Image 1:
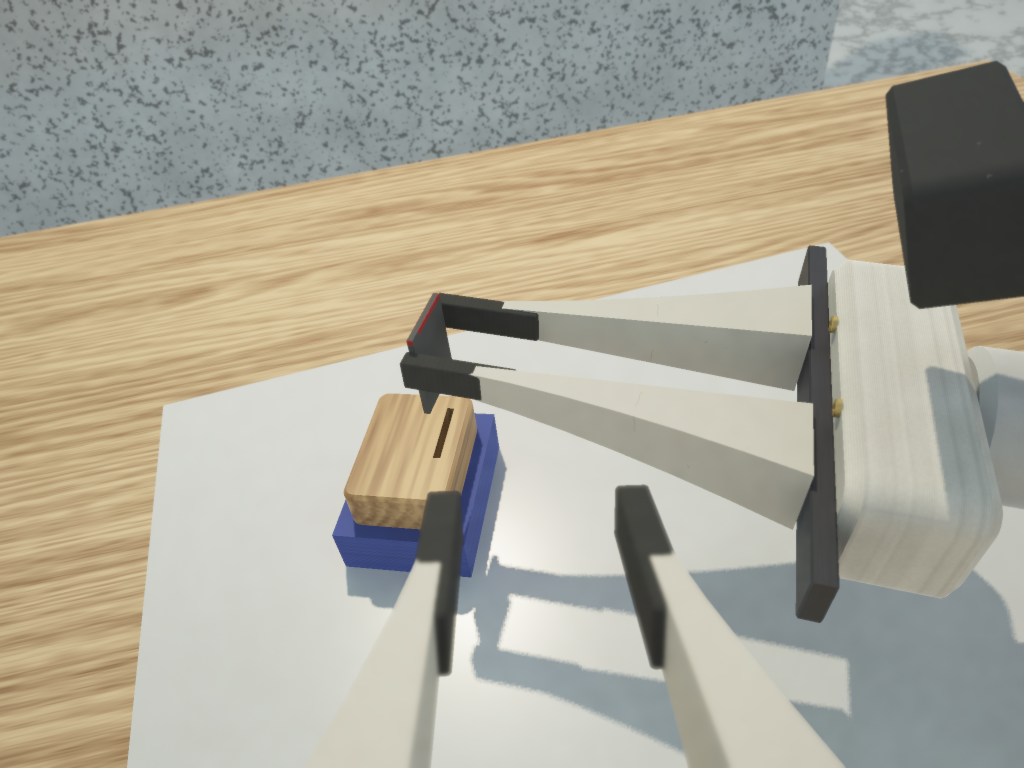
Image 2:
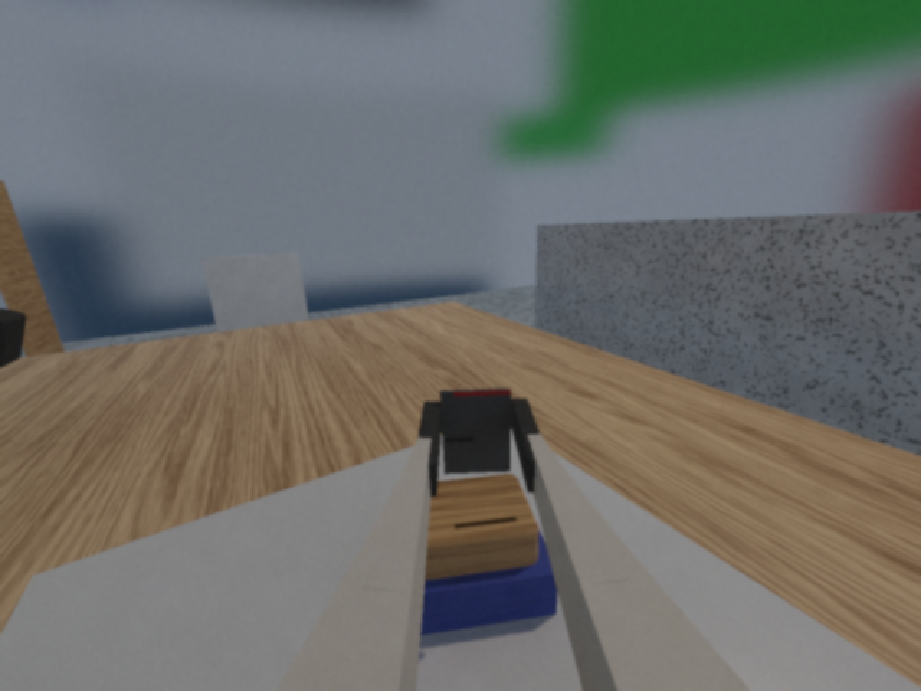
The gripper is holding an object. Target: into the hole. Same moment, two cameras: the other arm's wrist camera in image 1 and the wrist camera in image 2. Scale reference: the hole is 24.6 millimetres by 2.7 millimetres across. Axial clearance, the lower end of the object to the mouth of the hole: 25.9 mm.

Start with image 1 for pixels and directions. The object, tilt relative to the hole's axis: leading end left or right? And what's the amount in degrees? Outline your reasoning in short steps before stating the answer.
Leading end at (439, 389)
30 mm back along its center line: (424, 320)
If it were straight, that would be at (424, 320)
The difference has a component of 0.0 px right
At about 3.21 px/mm, that's 0.0 / 3.21 = 0.0 mm
Its top leans asin(0.0 / 30) = 0° that way
Answer: 0 degrees
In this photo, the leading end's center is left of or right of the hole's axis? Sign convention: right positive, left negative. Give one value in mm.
1.8
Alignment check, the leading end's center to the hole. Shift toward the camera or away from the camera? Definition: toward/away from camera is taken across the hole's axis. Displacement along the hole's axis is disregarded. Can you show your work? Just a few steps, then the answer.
Image 1: leading end at (439, 389), hole at (443, 432)
Image 2: leading end at (477, 471), hole at (485, 522)
Let g be the gap along the axis, d the offset away from image 1's camera, and s the offset to the right in image 1
s ≈ 1.8 mm
In image 1 it looks 14.7 mm out along the axis: 0.69 g + 0.73 d = 14.7
In image 2 it looks -2.7 mm across the axis (right is positive): 0.85 d + 0.53 s = -2.7
Solving: g = 25.9 mm, d = -4.3 mm
Answer: away
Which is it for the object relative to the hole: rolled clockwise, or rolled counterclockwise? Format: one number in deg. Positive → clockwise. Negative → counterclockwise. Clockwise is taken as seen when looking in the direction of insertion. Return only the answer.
7
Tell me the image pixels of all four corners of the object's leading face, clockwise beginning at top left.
(447, 365), (453, 365), (430, 414), (424, 413)
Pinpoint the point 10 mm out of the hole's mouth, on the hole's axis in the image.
(439, 413)
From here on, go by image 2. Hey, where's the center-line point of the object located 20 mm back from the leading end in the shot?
(476, 421)
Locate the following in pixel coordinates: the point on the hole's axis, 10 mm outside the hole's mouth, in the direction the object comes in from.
(485, 501)
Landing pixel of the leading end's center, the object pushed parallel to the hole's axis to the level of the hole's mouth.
(479, 529)
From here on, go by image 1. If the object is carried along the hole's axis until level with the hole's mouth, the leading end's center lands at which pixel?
(450, 439)
